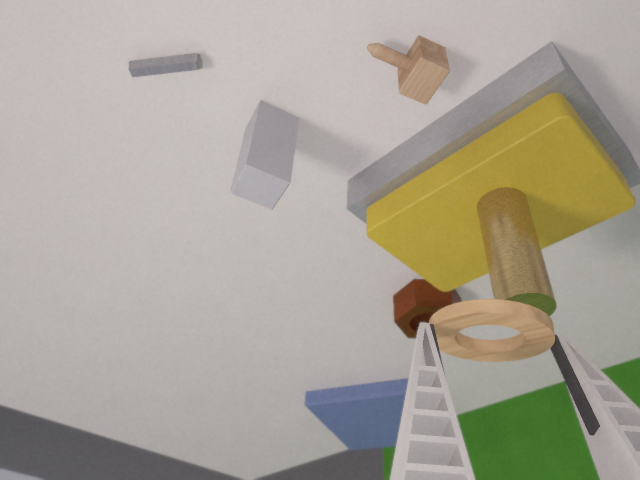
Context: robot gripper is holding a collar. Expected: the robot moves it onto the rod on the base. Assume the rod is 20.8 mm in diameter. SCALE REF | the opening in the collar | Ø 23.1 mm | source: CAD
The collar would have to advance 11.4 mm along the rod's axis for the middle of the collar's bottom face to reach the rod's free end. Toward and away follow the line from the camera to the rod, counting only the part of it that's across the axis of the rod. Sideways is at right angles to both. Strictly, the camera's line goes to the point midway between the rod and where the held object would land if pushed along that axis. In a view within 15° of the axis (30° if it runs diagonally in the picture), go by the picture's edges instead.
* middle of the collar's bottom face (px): [489, 326]
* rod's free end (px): [526, 309]
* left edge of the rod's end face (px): [496, 313]
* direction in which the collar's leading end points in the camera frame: [0.13, -0.83, 0.54]
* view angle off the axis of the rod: 58.0°
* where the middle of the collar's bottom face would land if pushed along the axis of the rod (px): [484, 298]
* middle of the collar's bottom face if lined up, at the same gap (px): [532, 336]
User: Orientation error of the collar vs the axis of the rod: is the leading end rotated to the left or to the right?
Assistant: right
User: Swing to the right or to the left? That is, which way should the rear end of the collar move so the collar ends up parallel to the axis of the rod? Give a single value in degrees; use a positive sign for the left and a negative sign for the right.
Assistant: -7.0
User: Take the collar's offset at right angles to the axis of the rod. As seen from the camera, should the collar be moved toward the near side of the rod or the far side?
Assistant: far
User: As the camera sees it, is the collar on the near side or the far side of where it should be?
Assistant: the near side
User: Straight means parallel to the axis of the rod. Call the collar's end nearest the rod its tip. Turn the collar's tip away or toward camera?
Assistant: away
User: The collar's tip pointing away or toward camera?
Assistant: toward
